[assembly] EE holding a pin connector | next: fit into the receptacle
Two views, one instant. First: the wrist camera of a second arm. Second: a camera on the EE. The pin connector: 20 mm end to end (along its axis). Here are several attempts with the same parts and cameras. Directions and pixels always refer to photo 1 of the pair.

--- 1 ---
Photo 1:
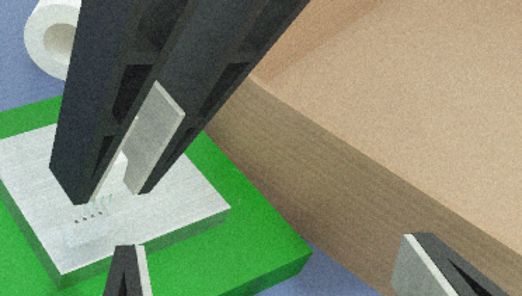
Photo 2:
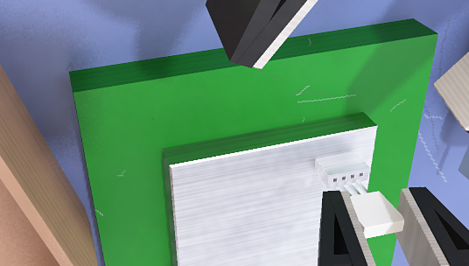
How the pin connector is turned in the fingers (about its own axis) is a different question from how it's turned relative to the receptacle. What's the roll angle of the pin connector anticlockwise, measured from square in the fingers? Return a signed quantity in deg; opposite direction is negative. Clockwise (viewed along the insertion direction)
-3
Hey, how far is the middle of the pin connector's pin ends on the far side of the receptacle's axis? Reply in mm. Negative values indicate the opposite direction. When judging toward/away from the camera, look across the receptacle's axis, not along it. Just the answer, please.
1.7
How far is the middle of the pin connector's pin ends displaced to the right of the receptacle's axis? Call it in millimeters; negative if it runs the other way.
1.3
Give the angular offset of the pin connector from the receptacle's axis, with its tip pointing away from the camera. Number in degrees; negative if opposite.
1
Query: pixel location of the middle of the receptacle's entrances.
[88, 216]
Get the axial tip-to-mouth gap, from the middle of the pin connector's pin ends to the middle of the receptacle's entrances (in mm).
1.5 mm

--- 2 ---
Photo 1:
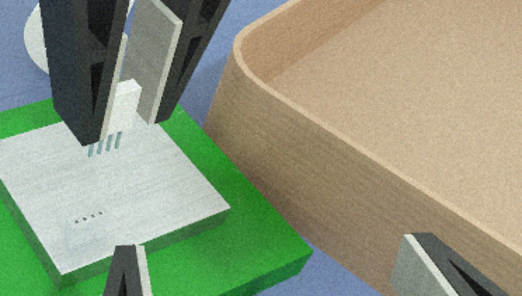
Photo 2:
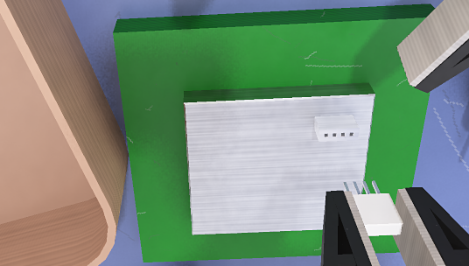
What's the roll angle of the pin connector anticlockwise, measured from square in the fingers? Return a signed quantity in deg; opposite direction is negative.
0
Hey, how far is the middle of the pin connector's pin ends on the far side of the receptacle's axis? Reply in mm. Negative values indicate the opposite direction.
0.0
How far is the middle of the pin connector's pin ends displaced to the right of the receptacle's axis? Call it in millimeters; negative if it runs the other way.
0.0
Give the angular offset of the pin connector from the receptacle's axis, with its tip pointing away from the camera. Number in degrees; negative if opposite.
0
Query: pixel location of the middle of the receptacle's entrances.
[88, 216]
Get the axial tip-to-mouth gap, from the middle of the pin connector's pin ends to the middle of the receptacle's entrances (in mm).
25.2 mm

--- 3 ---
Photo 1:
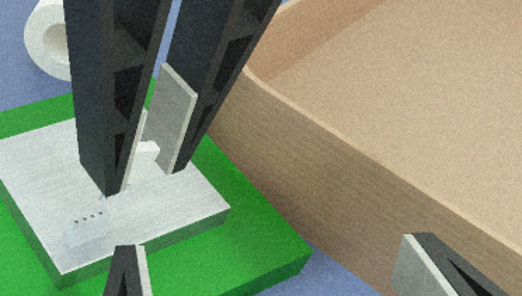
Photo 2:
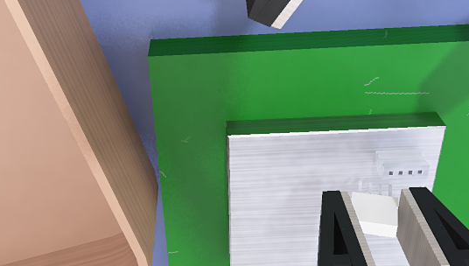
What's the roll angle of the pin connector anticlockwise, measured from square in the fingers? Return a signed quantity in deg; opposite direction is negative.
0
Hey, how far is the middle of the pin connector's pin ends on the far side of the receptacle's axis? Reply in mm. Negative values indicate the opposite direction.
7.0
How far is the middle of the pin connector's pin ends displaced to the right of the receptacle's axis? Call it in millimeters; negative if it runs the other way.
4.7
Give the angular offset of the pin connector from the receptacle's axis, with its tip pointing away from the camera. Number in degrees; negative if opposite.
-10
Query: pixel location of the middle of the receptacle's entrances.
[88, 216]
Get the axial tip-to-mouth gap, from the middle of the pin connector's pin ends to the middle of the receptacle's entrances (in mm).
1.4 mm

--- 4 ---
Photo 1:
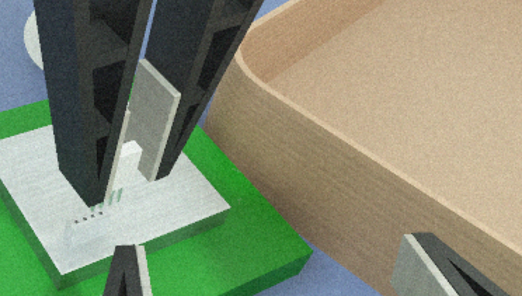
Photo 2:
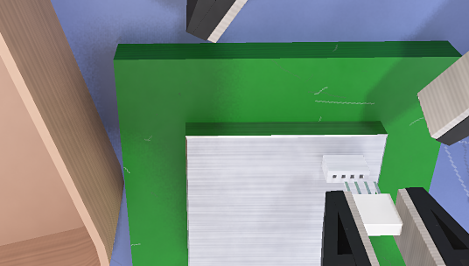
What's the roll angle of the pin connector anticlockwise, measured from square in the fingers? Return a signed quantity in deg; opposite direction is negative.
-2
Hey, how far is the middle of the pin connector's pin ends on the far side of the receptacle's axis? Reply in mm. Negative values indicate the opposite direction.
-4.2
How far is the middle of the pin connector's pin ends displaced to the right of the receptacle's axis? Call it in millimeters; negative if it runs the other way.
3.5
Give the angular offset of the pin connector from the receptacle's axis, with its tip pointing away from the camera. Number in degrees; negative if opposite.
0
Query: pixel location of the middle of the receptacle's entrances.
[88, 216]
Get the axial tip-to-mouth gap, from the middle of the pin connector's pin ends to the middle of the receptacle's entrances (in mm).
10.7 mm
